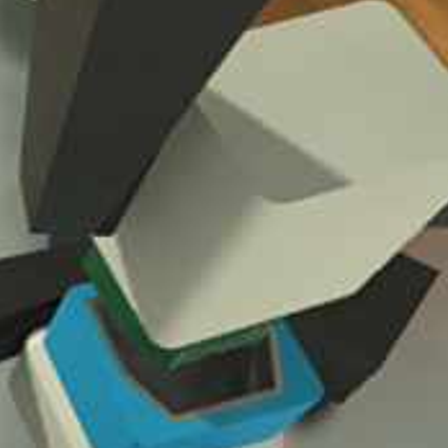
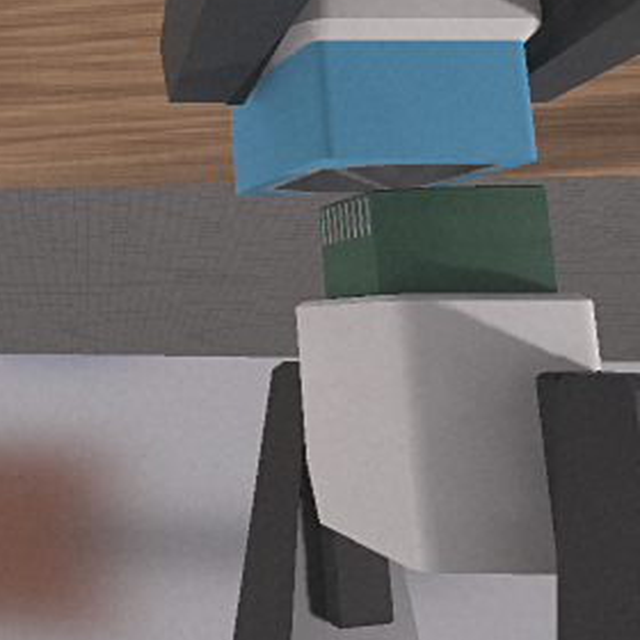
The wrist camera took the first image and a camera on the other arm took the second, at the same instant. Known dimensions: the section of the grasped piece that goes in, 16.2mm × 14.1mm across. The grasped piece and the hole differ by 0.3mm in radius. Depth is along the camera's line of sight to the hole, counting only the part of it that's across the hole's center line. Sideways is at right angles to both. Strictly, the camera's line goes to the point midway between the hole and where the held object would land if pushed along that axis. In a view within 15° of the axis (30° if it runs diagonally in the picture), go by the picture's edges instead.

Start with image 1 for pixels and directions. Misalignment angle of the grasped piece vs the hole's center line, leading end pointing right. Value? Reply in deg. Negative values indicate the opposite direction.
0
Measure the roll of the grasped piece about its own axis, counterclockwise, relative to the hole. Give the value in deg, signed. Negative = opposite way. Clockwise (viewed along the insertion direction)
2
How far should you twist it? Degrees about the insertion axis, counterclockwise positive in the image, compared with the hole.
-2
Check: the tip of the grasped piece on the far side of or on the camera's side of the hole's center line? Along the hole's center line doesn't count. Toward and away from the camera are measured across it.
far side
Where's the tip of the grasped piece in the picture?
[179, 299]
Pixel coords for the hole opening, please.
[192, 341]
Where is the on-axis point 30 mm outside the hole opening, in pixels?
[334, 169]
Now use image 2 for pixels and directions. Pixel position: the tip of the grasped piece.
[416, 198]
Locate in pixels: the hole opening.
[369, 179]
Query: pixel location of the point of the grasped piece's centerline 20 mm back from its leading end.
[436, 408]
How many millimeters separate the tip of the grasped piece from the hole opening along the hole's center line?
2.0 mm
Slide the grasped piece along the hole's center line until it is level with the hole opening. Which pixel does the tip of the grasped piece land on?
[414, 178]
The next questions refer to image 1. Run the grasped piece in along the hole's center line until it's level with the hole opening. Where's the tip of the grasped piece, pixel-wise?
[172, 308]
